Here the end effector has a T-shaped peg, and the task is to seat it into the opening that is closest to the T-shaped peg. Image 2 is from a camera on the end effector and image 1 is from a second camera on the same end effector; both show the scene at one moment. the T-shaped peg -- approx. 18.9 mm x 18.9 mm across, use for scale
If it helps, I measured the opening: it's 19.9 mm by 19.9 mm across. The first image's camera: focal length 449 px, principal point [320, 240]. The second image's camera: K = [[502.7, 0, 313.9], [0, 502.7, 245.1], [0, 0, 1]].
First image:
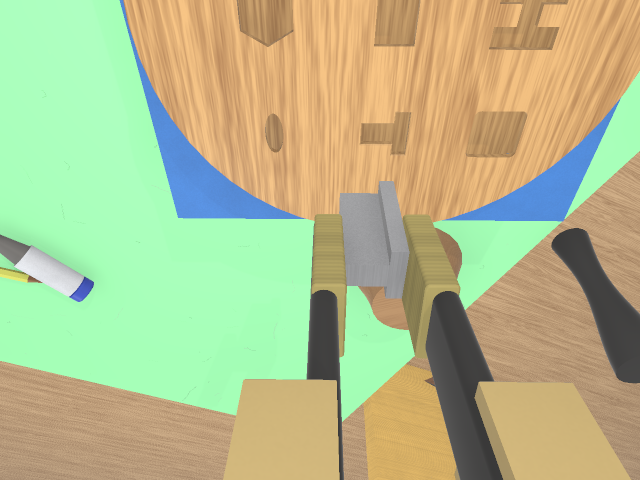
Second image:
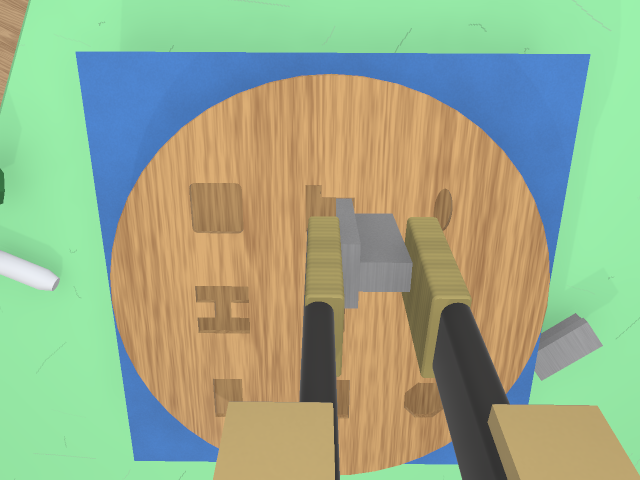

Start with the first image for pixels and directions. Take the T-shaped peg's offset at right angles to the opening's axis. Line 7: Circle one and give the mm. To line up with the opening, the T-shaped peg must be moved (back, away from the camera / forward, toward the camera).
Forward, toward the camera, 3.5 mm
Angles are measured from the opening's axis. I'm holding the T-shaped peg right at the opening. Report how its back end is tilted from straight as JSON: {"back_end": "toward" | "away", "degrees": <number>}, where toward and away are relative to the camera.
{"back_end": "toward", "degrees": 3.1}
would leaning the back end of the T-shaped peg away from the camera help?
yes
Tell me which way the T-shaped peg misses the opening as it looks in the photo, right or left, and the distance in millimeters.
Left, 11.5 millimeters
